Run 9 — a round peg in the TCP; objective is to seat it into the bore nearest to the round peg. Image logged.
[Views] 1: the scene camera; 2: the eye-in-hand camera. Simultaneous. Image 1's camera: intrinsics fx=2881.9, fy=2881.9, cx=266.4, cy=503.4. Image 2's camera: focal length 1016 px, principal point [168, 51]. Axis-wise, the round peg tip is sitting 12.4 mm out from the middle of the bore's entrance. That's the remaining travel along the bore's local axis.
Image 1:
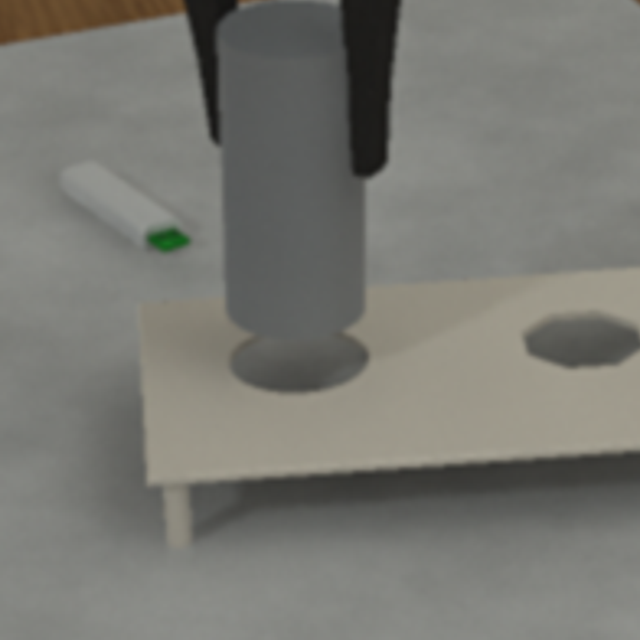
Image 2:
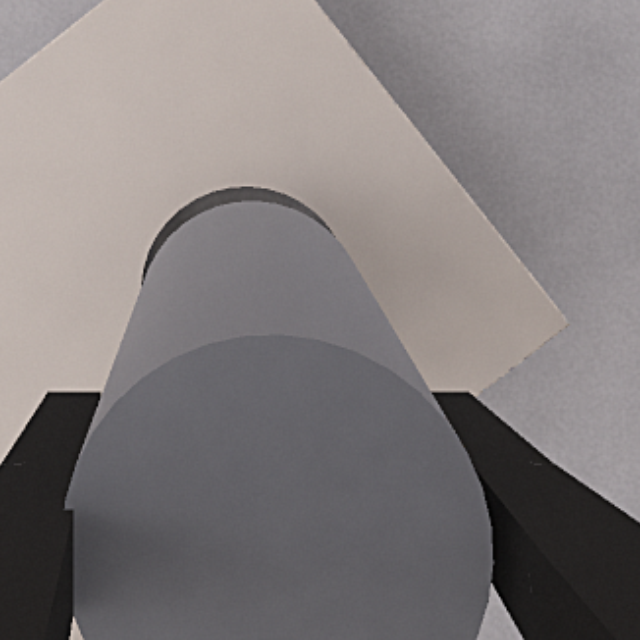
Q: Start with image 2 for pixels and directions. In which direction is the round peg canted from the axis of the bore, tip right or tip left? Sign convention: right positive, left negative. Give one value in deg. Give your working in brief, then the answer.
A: Tip at [252, 314]
50 mm back along its center line: [267, 478]
If it were straight, that would be at [291, 478]
The difference has a component of 23.6 px left
At about 12.71 px/mm, that's 23.6 / 12.71 = 1.9 mm
Its back end leans asin(1.9 / 50) = 2° that way, so its tip points right
Answer: 2
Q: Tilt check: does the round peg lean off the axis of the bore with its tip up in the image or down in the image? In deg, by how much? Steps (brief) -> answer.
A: Tip at [252, 314]
50 mm back along its center line: [267, 478]
If it were straight, that would be at [291, 478]
The difference has a component of 0.3 px up in the image
At about 12.69 px/mm, that's 0.3 / 12.69 = 0.0 mm
Its back end leans asin(0.0 / 50) = 0° that way
Answer: 0 degrees
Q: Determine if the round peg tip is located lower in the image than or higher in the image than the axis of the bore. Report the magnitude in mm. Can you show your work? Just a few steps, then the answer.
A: Tip at [252, 314], bore at [245, 291]
Gap along the axis ≈ 12.4 mm
Pushed straight in, it lands at [247, 291]
Its miss has a component of 0.1 px down in the image
Scale that way ≈ 7.13 px/mm
Offset = 0.1 / 7.13 = 0.0 mm
Answer: 0.0 mm
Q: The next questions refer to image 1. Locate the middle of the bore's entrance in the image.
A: [298, 359]
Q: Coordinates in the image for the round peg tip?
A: [295, 306]
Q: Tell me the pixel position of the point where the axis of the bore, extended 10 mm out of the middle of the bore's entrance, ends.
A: [296, 316]
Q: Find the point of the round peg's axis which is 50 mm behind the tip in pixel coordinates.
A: [292, 82]
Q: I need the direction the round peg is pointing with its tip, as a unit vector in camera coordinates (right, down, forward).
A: [0.02, 0.85, 0.53]
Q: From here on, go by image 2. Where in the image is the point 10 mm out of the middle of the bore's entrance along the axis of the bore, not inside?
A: [250, 309]
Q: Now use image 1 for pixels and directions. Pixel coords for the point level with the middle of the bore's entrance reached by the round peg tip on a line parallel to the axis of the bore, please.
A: [298, 359]
